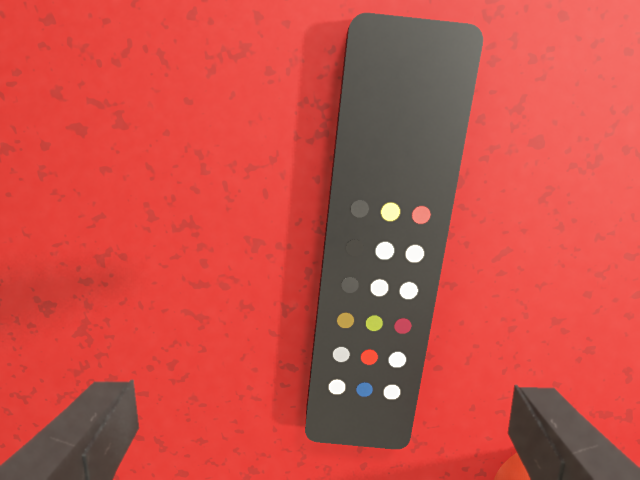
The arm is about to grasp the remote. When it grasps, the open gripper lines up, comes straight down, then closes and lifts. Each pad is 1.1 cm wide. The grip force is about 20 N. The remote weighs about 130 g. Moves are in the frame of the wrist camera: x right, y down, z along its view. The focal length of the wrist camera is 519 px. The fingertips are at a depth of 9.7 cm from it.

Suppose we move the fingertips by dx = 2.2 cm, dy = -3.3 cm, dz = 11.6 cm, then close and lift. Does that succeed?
Yes.

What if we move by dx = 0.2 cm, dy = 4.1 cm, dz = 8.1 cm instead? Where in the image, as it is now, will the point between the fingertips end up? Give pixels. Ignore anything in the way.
[327, 450]
